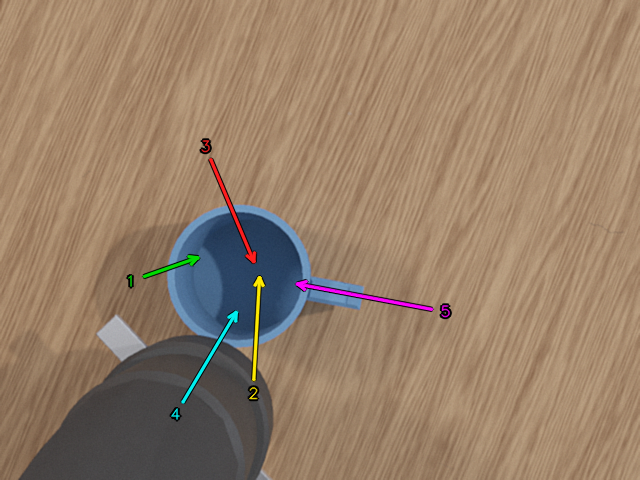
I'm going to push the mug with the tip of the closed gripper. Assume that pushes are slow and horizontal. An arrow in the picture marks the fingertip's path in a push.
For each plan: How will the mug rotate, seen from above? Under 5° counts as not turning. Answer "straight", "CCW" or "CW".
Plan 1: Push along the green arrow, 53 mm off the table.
CW
